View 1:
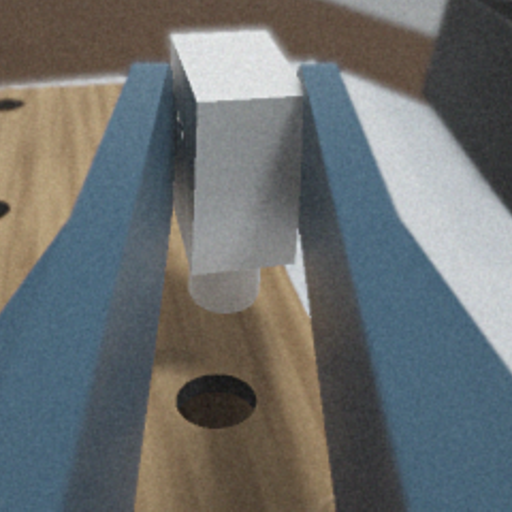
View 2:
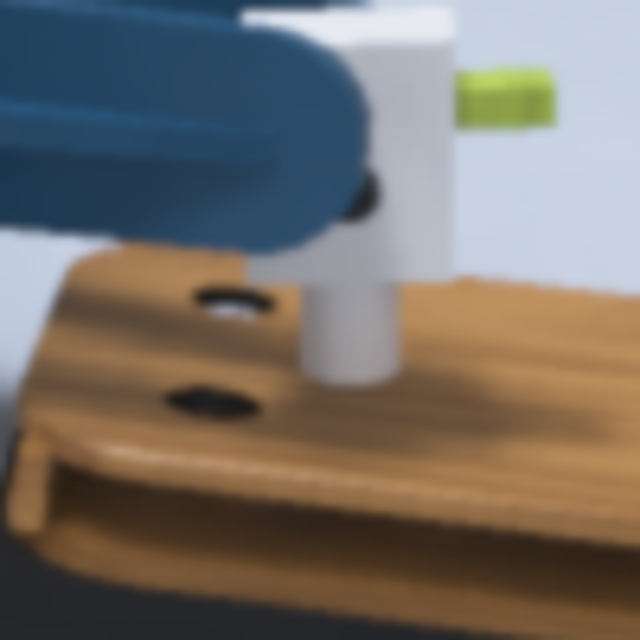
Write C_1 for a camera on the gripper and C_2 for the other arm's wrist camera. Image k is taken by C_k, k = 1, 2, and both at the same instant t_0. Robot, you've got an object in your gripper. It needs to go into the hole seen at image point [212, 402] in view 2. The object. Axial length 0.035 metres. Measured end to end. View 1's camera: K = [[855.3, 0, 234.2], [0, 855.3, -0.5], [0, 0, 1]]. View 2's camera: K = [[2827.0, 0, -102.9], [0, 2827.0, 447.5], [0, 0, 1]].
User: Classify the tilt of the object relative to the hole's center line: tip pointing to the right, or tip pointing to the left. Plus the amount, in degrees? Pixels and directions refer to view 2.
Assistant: 8 degrees right

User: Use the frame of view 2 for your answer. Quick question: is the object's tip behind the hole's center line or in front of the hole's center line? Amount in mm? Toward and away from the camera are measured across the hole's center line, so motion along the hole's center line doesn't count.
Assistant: 3.5 mm in front

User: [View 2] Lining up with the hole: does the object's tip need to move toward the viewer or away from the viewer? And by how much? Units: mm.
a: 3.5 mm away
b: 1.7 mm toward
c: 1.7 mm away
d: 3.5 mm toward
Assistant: a
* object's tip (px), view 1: (223, 290)
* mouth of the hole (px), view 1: (216, 400)
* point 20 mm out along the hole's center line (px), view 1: (216, 255)
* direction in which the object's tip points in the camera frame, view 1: [-0.05, 0.94, 0.34]
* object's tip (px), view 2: (351, 367)
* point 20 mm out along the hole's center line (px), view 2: (234, 217)
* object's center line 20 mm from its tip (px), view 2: (348, 176)
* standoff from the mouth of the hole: 6.9 mm
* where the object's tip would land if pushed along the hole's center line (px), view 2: (342, 431)
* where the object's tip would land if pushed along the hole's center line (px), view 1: (223, 334)

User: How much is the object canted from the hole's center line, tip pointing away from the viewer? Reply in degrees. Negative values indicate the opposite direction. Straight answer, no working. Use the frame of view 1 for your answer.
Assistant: 8

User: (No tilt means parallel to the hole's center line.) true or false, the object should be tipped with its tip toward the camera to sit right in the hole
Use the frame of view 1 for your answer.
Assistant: true

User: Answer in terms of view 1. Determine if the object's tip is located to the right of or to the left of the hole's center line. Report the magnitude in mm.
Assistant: 0.9 mm right

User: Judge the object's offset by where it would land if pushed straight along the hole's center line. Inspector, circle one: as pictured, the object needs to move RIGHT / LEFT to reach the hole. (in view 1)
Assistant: Left
